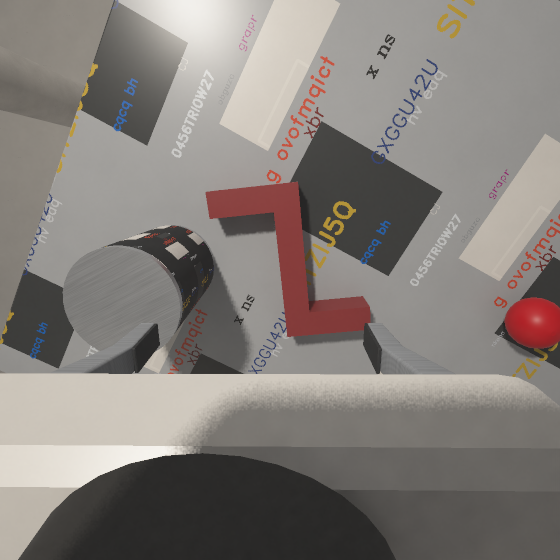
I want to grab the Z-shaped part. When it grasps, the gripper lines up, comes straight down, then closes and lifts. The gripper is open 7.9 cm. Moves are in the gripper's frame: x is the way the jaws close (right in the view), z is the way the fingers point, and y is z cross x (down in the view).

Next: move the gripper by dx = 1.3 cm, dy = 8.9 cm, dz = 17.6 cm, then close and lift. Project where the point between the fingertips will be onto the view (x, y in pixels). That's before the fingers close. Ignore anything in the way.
(289, 341)

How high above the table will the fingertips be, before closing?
1.4 cm

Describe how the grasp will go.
The fingers miss it, and close on air.

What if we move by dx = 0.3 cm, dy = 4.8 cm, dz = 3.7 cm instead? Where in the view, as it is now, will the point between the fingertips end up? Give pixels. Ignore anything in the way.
(272, 388)

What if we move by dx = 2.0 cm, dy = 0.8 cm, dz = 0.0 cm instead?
(311, 351)
